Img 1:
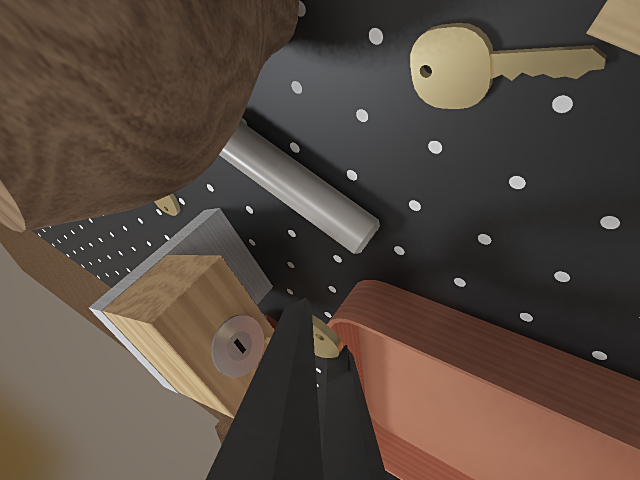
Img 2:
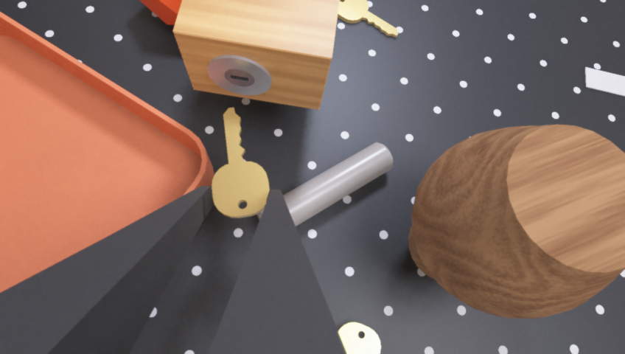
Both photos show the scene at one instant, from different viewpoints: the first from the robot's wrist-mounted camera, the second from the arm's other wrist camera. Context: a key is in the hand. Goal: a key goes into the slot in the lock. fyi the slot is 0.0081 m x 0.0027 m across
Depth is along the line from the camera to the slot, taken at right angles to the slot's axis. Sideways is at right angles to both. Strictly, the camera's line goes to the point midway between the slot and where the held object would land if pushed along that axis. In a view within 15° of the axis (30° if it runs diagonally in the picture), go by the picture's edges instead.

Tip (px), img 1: [267, 340]
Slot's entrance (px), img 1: [239, 346]
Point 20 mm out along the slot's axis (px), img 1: [266, 353]
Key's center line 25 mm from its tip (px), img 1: [294, 337]
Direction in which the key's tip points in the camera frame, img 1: [-0.54, 0.25, 0.80]
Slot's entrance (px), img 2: [239, 77]
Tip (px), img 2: [231, 108]
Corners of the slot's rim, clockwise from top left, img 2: [230, 74], [248, 77], [248, 81], [230, 78]
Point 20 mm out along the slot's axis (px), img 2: [230, 116]
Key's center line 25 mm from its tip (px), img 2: [237, 159]
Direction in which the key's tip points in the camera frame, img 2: [-0.17, -0.94, 0.30]
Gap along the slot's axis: 12.3 mm
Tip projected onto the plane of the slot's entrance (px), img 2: [236, 85]
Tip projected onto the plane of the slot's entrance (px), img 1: [251, 337]
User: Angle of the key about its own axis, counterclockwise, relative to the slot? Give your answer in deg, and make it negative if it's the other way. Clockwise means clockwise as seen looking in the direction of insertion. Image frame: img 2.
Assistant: 4
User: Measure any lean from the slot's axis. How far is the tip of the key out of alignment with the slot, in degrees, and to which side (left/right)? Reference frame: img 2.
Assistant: 17 degrees, left
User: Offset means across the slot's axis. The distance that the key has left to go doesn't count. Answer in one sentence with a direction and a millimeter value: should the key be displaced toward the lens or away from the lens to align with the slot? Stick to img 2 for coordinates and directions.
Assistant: It should be displaced 7.5 mm toward the lens.
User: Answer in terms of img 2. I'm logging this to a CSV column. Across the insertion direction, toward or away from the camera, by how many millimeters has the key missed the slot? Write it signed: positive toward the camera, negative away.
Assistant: -7.5
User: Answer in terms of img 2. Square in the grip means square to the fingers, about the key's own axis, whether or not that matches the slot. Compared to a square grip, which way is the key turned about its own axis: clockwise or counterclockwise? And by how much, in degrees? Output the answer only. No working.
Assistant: 0 degrees
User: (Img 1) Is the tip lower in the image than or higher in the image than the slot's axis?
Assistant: Higher
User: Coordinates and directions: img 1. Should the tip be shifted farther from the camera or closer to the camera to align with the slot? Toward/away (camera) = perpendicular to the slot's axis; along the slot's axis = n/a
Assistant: Closer
